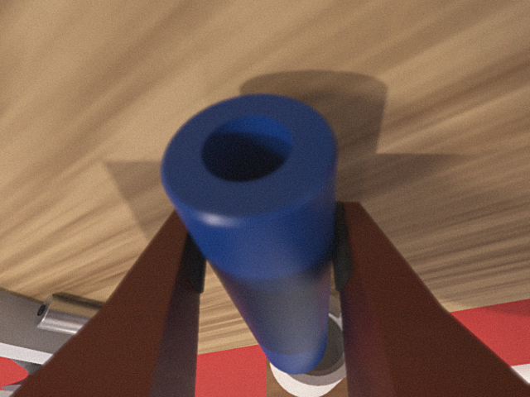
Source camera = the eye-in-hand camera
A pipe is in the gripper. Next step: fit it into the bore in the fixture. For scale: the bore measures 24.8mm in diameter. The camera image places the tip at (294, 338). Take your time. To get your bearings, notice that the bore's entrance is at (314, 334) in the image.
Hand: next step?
Swing the pipe's rear end 7° right, pivoting on its tip. Move the pipe 7.9 mm right and 2.1 mm toward the top of the picture. Then slide it straight in.
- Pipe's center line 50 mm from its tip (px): (281, 288)
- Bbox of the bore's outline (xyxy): [282, 302, 346, 369]
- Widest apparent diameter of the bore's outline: 69 px
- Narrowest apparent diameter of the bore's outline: 63 px
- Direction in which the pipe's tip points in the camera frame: [0.13, 0.59, 0.80]
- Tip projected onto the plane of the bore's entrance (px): (293, 340)
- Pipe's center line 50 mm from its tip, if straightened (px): (304, 288)
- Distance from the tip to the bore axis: 8.2 mm
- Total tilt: 7°
